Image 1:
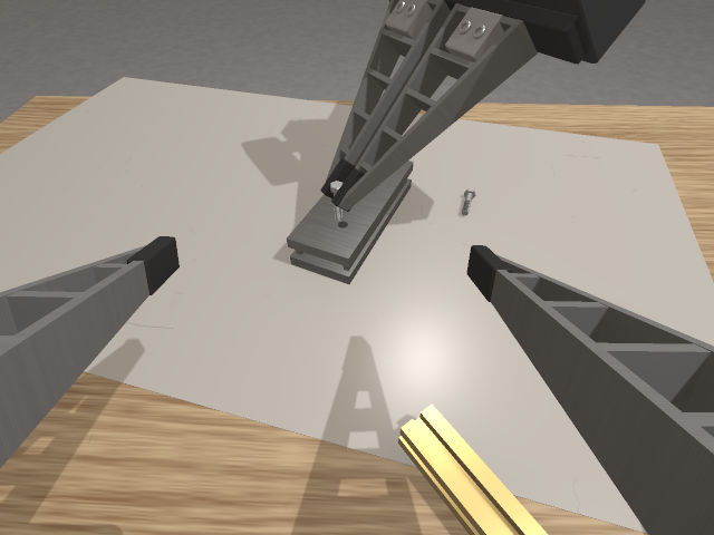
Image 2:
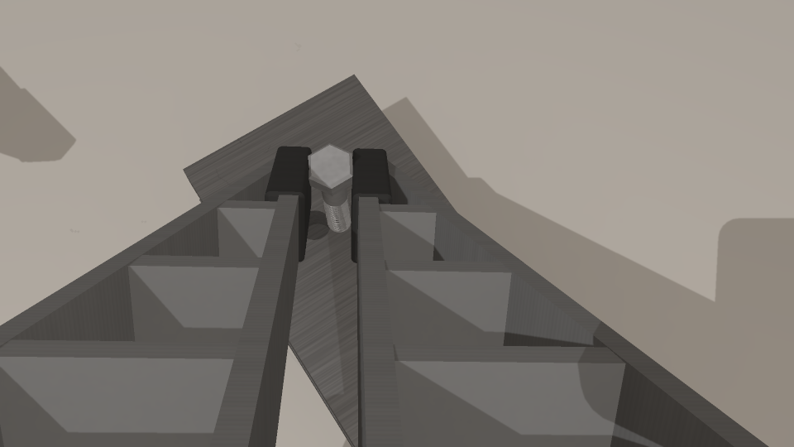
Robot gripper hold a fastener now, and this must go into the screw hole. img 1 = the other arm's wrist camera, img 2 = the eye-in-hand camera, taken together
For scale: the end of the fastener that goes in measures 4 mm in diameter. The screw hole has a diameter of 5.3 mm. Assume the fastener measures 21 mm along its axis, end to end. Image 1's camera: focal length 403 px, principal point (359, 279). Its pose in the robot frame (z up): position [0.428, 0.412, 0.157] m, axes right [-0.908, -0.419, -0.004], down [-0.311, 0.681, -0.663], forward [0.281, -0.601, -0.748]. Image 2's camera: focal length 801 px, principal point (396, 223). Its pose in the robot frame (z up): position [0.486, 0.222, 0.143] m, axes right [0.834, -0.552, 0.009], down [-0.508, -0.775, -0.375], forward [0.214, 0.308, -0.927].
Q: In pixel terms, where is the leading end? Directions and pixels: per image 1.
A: (338, 218)

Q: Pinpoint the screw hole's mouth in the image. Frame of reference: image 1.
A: (342, 224)

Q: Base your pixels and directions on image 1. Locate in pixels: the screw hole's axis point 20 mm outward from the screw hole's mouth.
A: (341, 193)

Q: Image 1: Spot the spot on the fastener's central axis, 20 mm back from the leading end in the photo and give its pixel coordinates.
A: (336, 186)

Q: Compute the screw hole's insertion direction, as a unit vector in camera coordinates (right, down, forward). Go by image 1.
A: [0.00, 0.66, 0.75]

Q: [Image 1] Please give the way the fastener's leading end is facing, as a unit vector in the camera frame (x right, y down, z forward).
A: [0.01, 0.66, 0.75]

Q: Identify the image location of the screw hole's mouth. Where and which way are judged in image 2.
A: (314, 225)

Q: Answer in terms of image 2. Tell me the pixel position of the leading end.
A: (339, 222)

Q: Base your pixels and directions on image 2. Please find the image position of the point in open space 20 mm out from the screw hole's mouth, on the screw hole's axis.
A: (302, 173)

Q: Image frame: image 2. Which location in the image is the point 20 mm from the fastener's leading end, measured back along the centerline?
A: (330, 168)

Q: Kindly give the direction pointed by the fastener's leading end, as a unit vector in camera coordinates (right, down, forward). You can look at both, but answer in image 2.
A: [-0.01, 0.38, 0.93]

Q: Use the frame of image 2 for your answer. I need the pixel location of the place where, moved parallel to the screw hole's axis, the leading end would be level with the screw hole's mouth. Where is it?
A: (339, 224)

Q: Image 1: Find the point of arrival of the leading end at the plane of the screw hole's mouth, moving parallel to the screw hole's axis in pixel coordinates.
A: (338, 220)

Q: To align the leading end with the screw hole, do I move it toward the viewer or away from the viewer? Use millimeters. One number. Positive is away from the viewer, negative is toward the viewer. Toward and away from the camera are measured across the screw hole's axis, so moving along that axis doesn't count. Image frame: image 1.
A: -3.6

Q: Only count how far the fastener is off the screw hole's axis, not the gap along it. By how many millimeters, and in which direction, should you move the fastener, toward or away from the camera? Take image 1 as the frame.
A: 3.6 mm toward the camera
